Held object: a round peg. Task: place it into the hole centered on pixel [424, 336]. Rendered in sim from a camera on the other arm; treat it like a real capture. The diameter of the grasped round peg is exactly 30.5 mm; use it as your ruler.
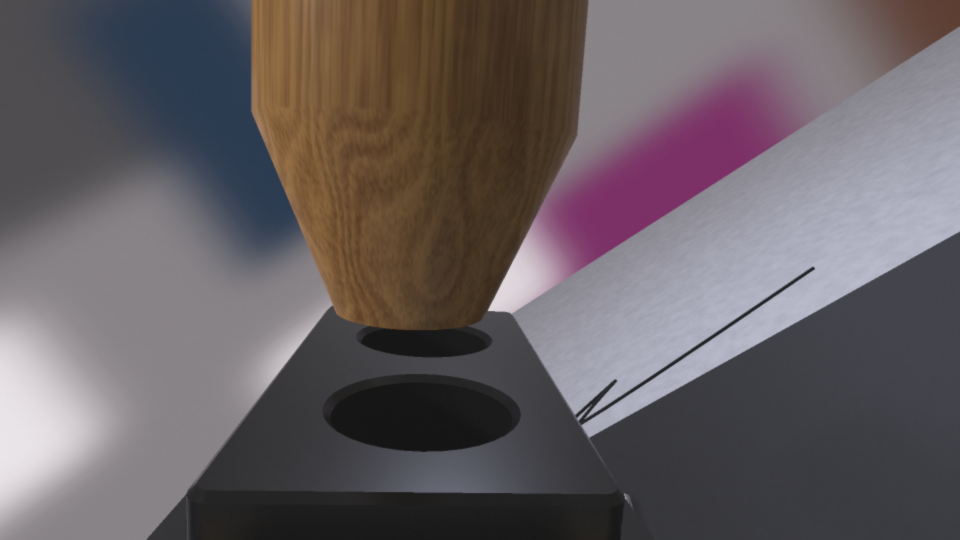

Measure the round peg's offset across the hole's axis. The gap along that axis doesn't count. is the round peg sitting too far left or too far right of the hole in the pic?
too far left
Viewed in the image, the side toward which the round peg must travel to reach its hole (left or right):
Right
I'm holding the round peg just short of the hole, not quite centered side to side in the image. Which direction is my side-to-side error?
Leftward.
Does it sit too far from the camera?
No.
